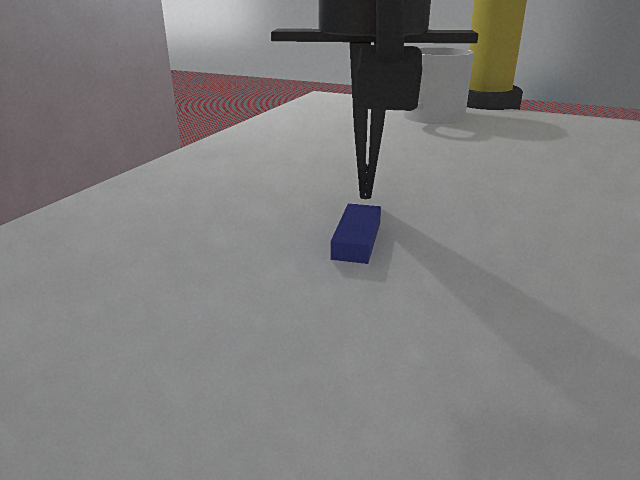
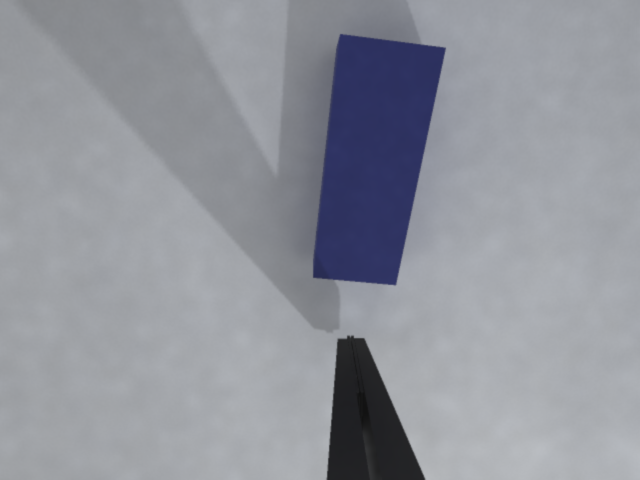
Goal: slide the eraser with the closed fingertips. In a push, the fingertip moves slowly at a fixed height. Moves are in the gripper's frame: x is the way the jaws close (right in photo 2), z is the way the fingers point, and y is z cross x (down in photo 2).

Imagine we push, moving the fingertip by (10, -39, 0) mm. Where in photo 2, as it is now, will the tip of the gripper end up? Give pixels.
(386, 237)

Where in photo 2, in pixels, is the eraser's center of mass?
(367, 172)

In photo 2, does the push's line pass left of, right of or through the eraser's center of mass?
Right of it

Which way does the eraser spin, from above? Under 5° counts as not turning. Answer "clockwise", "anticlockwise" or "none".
anticlockwise

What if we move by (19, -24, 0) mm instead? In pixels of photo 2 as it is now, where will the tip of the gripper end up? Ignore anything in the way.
(415, 285)
